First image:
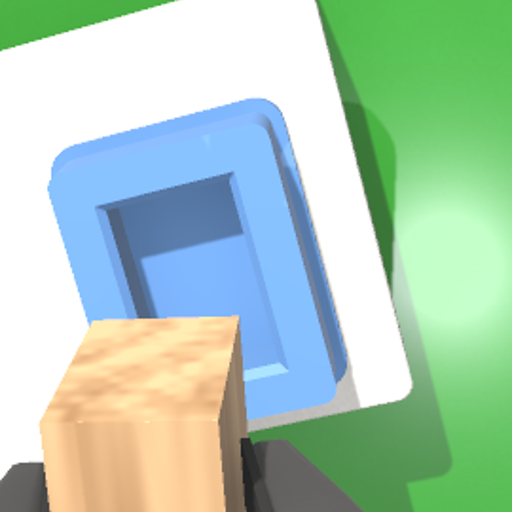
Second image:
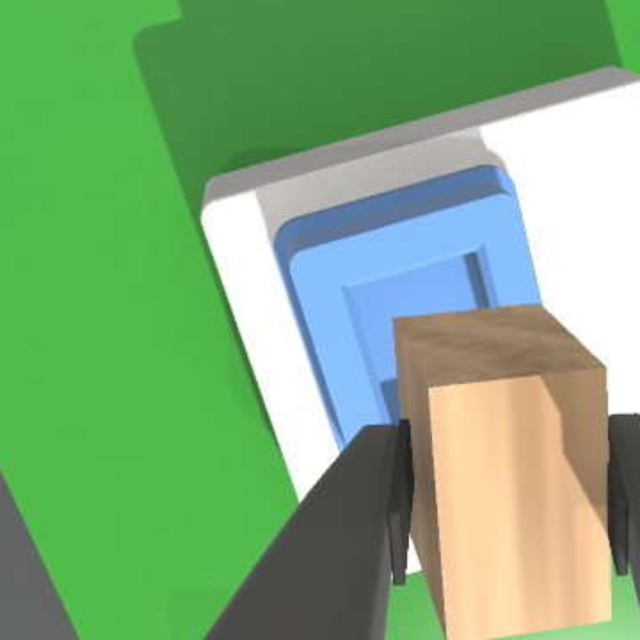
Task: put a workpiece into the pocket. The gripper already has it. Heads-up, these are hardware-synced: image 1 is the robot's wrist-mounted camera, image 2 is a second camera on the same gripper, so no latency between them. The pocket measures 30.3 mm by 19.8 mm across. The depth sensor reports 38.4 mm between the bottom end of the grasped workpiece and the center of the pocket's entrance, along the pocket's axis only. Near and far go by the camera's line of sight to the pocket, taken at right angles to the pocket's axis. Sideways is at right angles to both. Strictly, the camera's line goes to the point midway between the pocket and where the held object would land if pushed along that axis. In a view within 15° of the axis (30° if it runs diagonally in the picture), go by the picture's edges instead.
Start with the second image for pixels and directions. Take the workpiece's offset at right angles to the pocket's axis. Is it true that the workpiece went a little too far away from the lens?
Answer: No
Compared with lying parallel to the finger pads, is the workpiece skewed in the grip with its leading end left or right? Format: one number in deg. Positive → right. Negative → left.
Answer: -11
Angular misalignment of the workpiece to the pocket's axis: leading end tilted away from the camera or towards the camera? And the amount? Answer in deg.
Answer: 2° away
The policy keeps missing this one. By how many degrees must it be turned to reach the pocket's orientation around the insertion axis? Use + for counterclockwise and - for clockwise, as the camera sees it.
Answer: 11°
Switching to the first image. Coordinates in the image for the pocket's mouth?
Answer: (192,289)
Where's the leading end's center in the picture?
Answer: (175,425)
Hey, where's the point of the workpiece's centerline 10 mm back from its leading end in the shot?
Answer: (164,464)
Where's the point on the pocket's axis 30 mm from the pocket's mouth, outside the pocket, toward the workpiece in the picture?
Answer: (169,358)
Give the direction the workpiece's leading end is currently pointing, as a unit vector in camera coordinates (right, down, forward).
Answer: [0.15, -0.26, 0.95]
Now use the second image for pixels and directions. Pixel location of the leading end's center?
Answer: (473,422)
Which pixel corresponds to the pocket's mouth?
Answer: (439,362)
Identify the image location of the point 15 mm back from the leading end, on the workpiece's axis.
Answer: (498,465)
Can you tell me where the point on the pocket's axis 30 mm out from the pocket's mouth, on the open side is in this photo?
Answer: (473,436)
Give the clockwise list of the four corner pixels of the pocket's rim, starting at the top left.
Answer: (350,289), (477,253), (522,430), (404,466)
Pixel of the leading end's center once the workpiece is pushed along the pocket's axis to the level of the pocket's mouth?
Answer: (429,329)
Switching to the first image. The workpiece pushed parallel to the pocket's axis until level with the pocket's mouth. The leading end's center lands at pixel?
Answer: (203,323)
